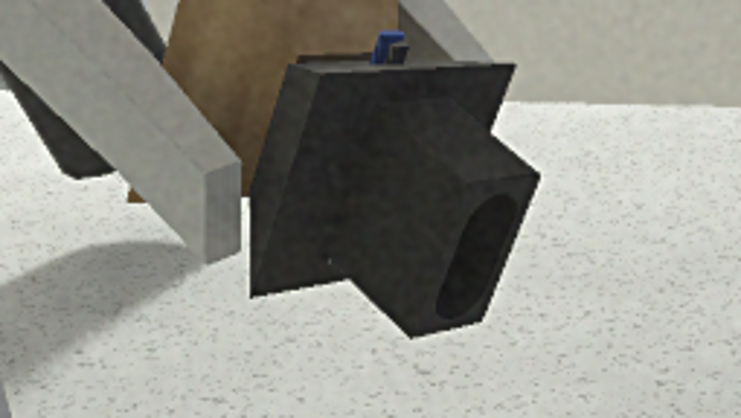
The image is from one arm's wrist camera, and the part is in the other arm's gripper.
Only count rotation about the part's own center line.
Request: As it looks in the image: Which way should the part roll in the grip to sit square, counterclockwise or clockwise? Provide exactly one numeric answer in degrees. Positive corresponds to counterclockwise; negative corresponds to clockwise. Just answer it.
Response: +19.6
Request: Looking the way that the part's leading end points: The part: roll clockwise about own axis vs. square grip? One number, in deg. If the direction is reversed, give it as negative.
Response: -19.6
